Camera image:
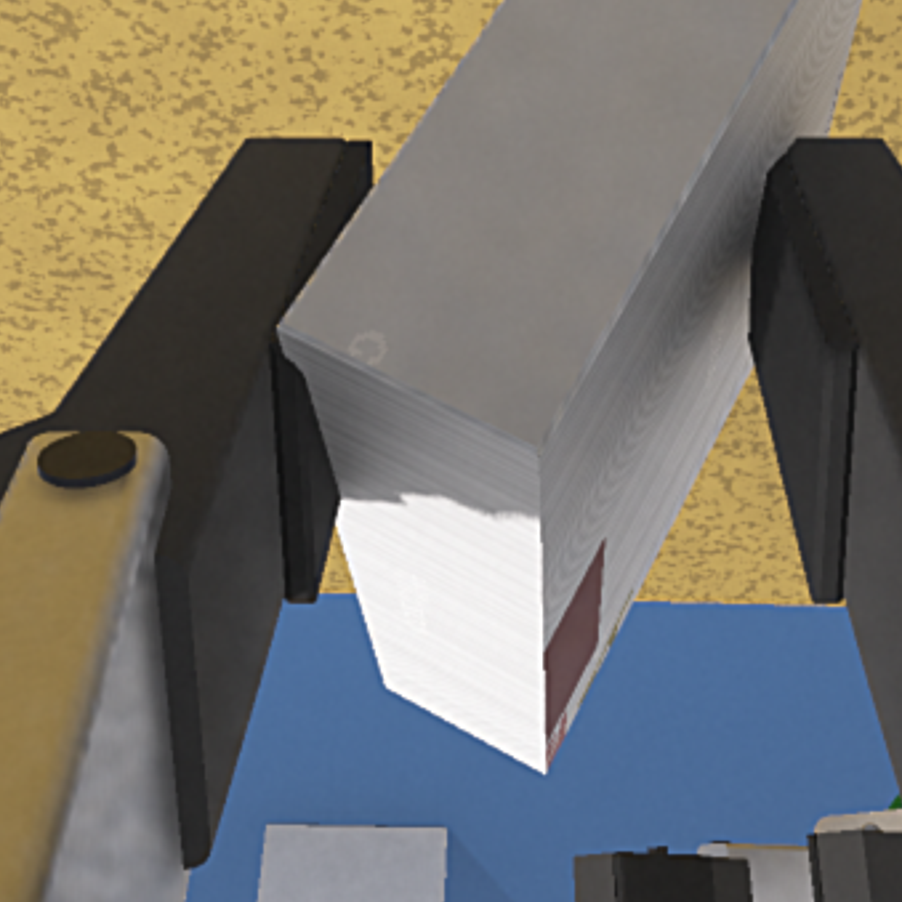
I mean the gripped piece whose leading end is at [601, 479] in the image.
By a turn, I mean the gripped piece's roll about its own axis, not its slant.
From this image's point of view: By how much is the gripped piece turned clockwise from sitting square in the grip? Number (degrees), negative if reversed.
+28

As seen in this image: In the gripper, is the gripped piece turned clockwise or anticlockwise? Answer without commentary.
clockwise

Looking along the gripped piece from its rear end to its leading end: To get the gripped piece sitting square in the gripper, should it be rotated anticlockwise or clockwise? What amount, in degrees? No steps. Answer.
28° anticlockwise

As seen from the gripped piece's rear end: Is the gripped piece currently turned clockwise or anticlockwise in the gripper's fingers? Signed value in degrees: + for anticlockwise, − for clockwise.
-28

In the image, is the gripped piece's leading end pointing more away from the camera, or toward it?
away
